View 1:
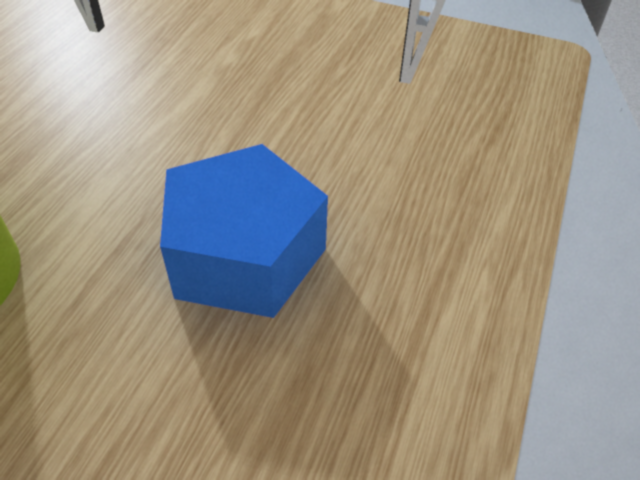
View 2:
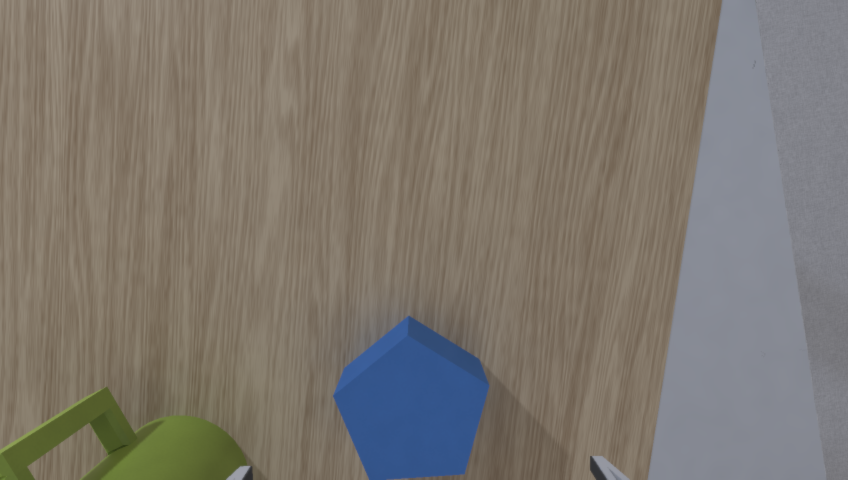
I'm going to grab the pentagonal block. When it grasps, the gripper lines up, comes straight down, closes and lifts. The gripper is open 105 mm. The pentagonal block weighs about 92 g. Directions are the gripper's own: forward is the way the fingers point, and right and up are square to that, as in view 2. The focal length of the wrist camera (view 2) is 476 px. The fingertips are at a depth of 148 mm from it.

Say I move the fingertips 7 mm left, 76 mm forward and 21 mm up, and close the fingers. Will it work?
No.
